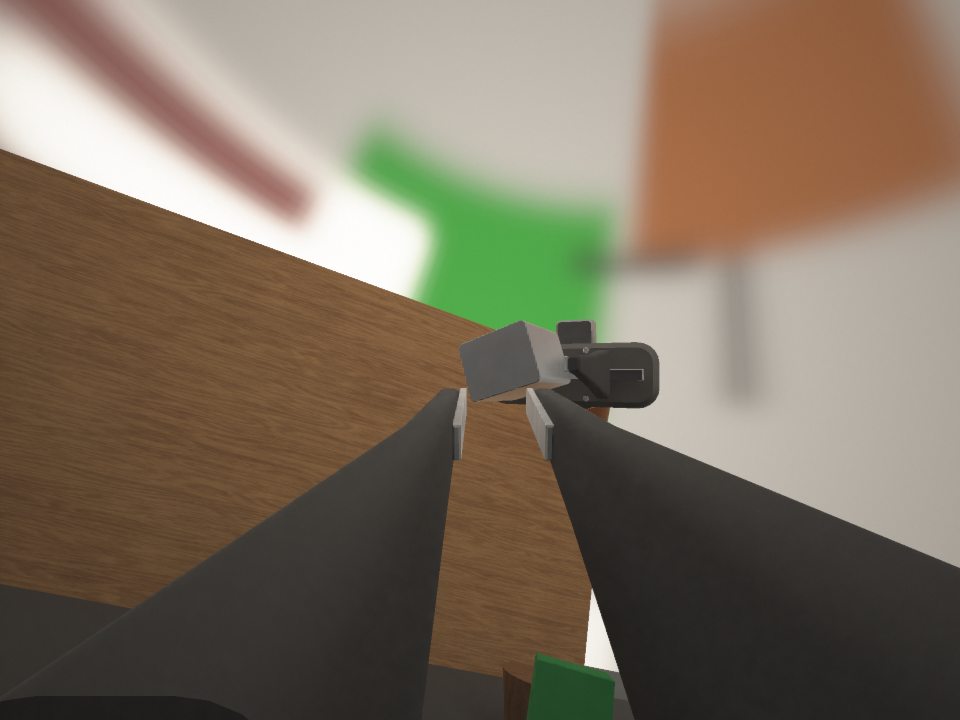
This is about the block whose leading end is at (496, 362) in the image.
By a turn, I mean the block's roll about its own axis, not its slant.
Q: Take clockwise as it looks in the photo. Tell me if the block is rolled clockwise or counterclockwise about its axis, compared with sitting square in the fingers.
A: counterclockwise
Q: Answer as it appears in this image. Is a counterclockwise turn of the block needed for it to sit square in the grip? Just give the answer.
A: no
